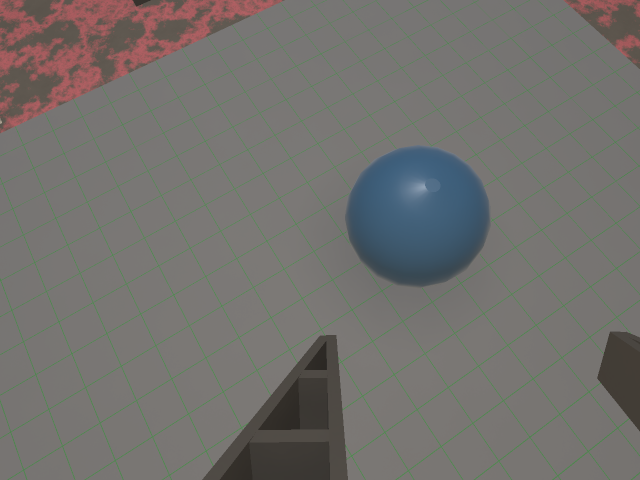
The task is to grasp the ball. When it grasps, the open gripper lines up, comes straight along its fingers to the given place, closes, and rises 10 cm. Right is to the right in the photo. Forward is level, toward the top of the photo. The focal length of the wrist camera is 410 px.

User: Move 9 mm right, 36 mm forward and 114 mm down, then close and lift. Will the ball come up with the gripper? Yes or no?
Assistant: No
